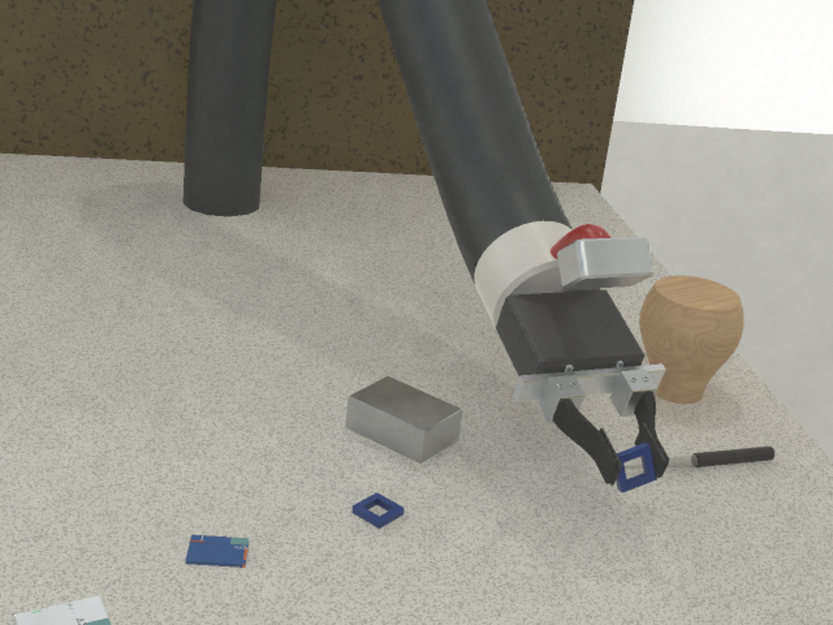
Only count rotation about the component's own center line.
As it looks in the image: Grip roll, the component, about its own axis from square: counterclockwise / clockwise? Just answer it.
counterclockwise
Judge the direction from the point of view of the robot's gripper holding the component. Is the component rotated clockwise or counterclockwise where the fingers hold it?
clockwise
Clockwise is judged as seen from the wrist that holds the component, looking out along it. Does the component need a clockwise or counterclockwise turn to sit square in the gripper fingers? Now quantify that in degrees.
15° counterclockwise
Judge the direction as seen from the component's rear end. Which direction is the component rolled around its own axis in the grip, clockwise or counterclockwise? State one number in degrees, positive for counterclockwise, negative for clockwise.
-15
